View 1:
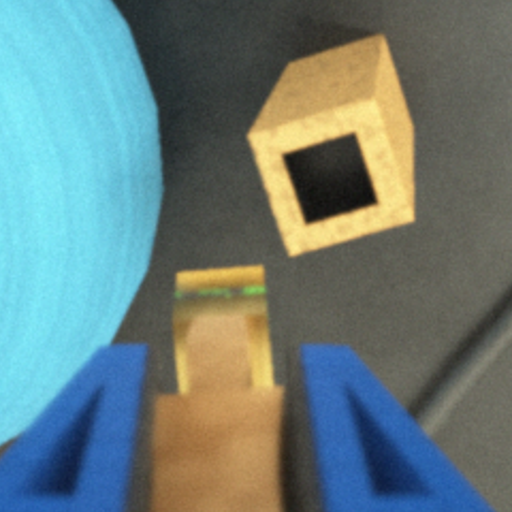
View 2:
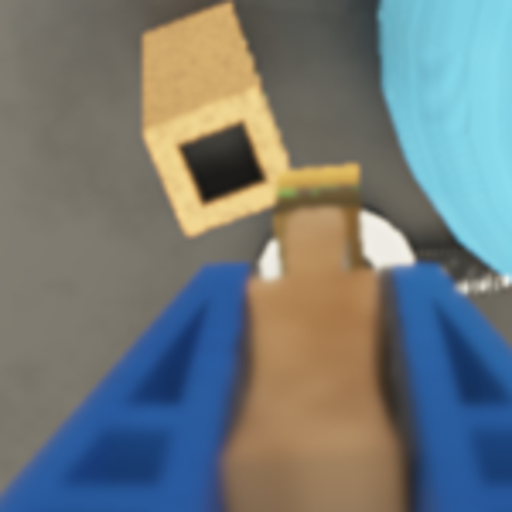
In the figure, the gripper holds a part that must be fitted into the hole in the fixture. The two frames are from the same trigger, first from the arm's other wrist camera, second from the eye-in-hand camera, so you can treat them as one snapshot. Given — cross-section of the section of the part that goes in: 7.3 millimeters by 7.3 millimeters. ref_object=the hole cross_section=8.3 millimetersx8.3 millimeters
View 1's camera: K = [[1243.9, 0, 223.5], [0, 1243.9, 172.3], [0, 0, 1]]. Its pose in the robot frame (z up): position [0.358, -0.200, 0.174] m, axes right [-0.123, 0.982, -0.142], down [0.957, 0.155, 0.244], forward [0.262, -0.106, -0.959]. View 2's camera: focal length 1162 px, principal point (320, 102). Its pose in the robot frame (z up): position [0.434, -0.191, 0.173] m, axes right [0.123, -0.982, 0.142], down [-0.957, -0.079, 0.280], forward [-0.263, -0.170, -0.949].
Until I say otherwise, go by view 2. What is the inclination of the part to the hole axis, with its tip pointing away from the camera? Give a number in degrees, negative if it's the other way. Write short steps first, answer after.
Tip at (321, 204)
30 mm back along its center line: (321, 362)
If it were straight, that would be at (384, 367)
The difference has a component of 20.9 px toward the camera
At about 13.22 px/mm, that's 20.9 / 13.22 = 1.6 mm
Its rear end leans asin(1.6 / 30) = 3° that way, so its tip points away from the camera
Answer: 3
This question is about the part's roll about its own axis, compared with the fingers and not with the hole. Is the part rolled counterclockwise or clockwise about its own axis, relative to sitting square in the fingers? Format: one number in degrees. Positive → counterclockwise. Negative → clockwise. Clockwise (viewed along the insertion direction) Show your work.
Across its tip, its midline runs from (281, 208) to (360, 201)
Square in the fingers, that would run from (281, 204) to (360, 204)
So it's rolled about 5° counterclockwise
Answer: 5
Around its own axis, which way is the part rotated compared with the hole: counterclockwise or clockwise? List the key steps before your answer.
Across its tip, its midline runs from (281, 208) to (360, 201)
Matched to the hole, that would run from (283, 217) to (358, 192)
So it's rolled about 14° clockwise
Answer: clockwise
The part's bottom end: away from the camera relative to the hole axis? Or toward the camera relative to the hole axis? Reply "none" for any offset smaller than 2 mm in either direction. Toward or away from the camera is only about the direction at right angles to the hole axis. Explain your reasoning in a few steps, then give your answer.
View 2: tip at (321, 204), hole at (222, 163)
View 1: tip at (223, 307), hole at (330, 179)
Let g be the gap along the axis, d the offset away from view 2's camera, and s the offset to the right in view 2
s ≈ 8.4 mm
In view 2 it looks 5.4 mm out along the axis: 0.34 g + 0.94 d - 0.09 s = 5.4
In view 1 it looks 12.9 mm out along the axis: 0.26 g - 0.87 d + 0.42 s = 12.9
Solving: g = 26.2 mm, d = -2.9 mm
Answer: toward
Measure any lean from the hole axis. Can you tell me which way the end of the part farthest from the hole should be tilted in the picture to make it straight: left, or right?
Right
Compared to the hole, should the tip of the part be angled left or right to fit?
Left.
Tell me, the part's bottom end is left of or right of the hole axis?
right
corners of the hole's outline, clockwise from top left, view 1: (280, 153), (356, 130), (380, 204), (305, 226)
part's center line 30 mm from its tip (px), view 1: (223, 484)
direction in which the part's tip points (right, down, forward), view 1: [0.00, -0.26, 0.96]
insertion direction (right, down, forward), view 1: [0.14, -0.24, 0.96]
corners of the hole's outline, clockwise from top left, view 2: (175, 144), (244, 118), (269, 182), (201, 208)
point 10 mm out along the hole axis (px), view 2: (228, 195)
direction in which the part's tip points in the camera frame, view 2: [0.00, -0.26, 0.96]
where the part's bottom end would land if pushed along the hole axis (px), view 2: (287, 119)
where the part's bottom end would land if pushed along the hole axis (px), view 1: (259, 221)
